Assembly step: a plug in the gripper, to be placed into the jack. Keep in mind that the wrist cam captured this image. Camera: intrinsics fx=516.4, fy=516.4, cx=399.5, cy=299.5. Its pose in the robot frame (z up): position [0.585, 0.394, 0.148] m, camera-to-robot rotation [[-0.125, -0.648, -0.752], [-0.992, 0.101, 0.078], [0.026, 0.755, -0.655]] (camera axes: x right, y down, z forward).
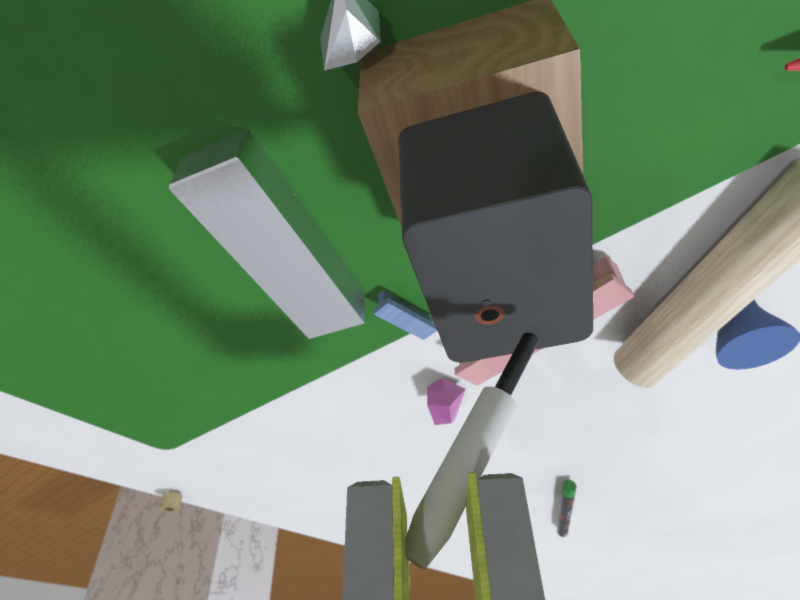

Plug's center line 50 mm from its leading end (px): (426, 535)
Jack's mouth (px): (489, 315)
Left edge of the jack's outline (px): (480, 317)
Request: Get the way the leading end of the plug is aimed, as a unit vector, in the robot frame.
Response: [0.02, -0.54, -0.84]
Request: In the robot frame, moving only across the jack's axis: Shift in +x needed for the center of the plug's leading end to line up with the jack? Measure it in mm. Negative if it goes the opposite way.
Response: 0.2
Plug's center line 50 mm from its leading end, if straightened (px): (588, 573)
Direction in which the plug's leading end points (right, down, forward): [0.51, -0.70, 0.49]
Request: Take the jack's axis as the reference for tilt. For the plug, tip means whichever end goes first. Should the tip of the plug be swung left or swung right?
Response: It should be swung left.
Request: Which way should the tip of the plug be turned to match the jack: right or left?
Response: Left
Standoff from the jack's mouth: 7.4 mm
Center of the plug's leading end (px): (531, 336)
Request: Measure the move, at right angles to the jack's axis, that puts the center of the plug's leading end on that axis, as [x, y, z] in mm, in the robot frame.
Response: [0.2, 8.7, 0.0]
